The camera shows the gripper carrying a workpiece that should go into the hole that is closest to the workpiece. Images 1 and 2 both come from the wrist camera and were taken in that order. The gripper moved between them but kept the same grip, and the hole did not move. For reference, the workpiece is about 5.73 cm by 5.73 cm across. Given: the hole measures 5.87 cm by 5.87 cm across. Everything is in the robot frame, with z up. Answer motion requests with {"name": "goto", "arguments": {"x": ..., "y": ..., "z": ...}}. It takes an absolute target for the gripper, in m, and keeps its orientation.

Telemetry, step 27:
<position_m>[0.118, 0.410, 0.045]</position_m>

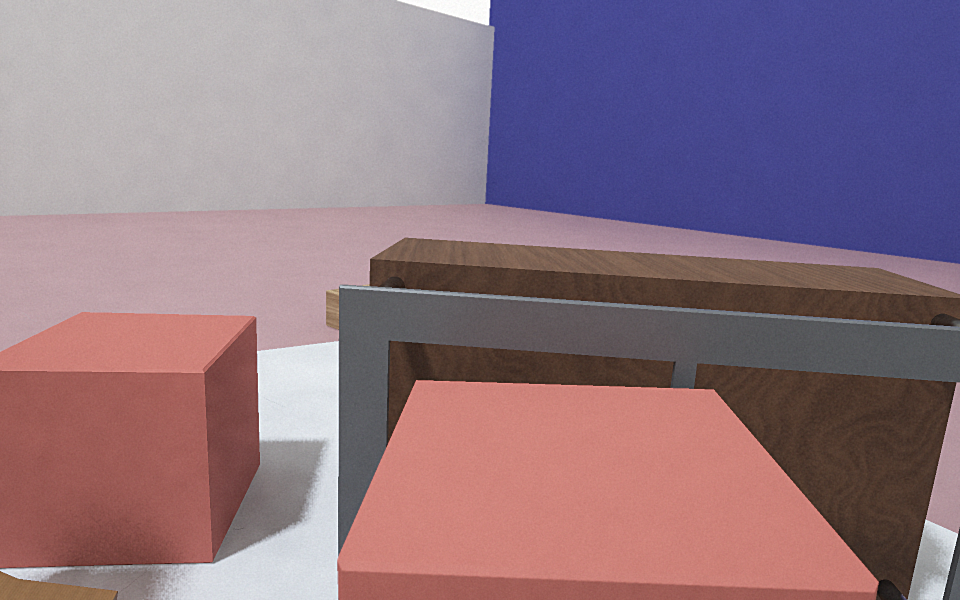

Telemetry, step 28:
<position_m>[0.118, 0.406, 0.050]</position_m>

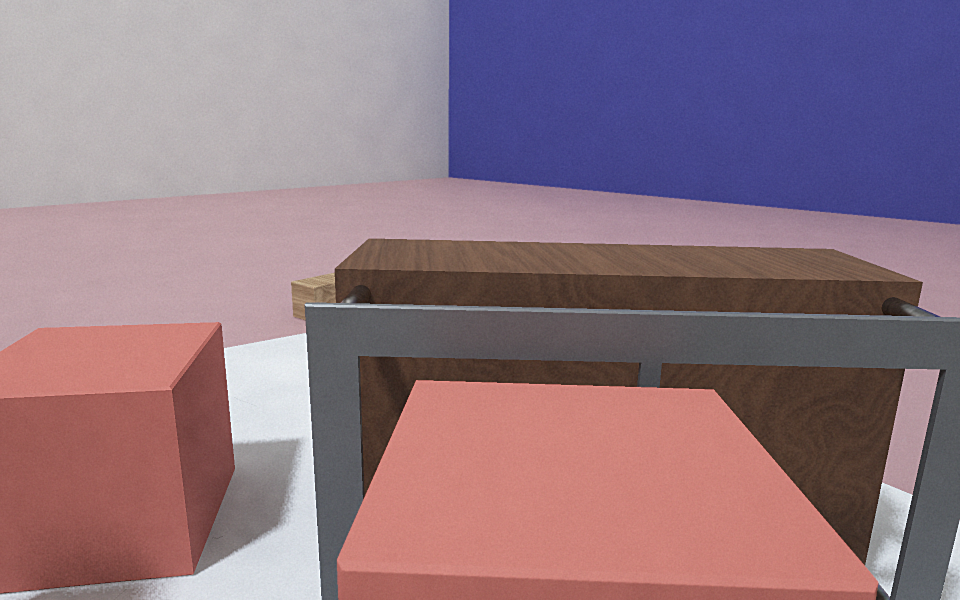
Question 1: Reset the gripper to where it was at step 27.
{"name": "goto", "arguments": {"x": 0.118, "y": 0.410, "z": 0.045}}
